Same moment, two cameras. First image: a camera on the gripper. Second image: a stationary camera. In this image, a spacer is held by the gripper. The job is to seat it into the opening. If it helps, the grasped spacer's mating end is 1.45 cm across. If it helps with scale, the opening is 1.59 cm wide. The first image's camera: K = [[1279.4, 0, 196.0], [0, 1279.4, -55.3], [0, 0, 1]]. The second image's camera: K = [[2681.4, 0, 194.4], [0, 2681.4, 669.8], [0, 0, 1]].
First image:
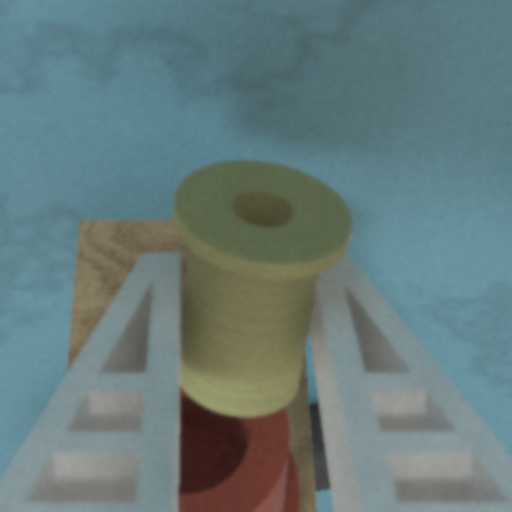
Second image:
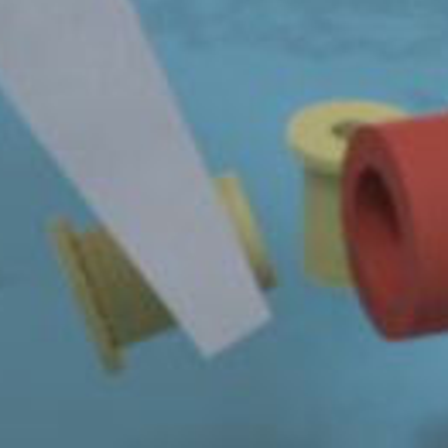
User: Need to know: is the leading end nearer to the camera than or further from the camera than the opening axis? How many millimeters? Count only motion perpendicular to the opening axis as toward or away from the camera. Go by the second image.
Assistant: 5.3 mm further
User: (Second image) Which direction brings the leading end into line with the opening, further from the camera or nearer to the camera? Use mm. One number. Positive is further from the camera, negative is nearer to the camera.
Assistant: -5.3
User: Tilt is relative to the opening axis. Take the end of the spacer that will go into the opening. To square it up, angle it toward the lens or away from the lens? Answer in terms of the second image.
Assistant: Away from the lens
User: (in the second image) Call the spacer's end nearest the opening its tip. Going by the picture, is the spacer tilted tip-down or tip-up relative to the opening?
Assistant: tip-up
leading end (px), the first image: (236, 371)
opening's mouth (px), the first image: (185, 430)
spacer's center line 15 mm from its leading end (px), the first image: (254, 264)
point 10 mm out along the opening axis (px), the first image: (184, 387)
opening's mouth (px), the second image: (377, 234)
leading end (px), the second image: (254, 229)
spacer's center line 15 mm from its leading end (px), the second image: (136, 276)
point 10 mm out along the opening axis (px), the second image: (297, 247)
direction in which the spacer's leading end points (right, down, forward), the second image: [0.93, -0.36, -0.06]
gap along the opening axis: 13.1 mm
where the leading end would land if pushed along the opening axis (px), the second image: (359, 212)
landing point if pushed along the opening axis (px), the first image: (234, 428)
